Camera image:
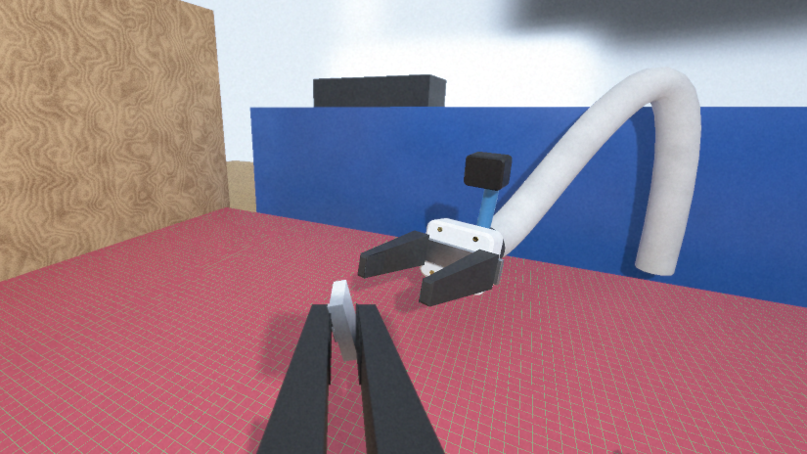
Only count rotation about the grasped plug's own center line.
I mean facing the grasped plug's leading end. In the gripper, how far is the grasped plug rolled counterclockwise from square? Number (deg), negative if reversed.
-14
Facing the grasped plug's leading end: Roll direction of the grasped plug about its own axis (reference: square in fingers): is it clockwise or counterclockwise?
clockwise
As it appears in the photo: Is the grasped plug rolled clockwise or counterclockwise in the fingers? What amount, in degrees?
counterclockwise, 14°
